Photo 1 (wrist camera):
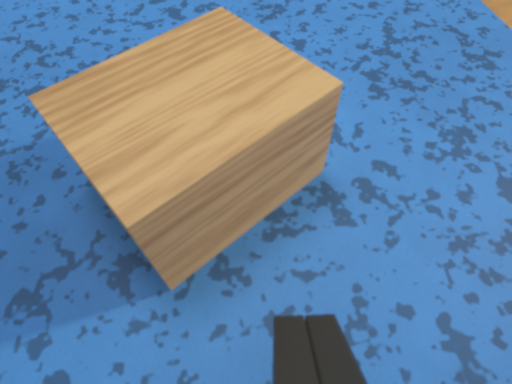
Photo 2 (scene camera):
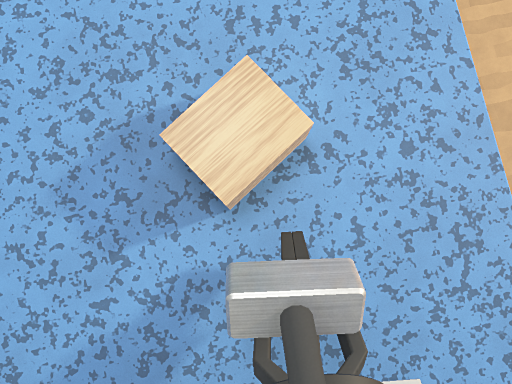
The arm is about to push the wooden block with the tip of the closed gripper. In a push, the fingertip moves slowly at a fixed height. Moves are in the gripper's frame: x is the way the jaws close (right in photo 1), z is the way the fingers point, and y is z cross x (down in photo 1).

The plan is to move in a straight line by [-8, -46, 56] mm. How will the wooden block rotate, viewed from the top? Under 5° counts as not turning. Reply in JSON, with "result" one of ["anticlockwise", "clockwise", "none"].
{"result": "anticlockwise"}
